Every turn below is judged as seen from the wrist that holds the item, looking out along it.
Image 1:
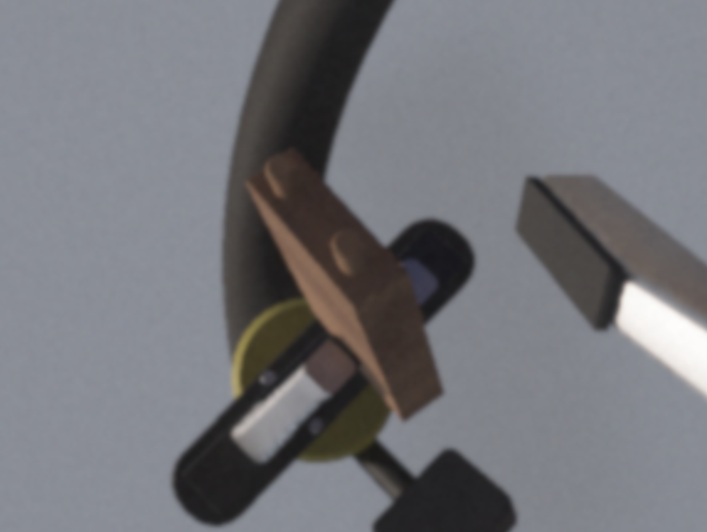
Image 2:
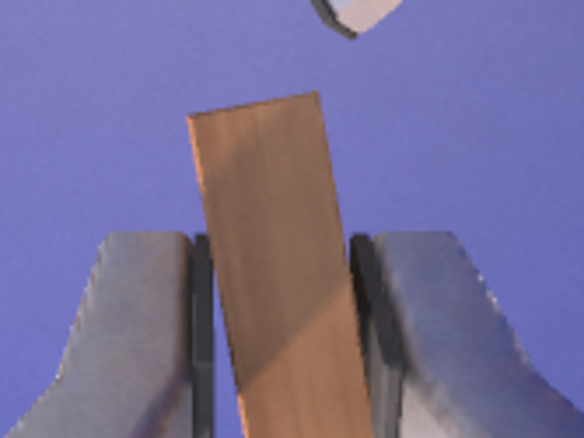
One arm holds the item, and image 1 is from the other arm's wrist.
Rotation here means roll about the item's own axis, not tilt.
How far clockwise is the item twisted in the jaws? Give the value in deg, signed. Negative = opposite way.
-10

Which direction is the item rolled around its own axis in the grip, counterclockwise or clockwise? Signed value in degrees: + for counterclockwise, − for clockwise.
10
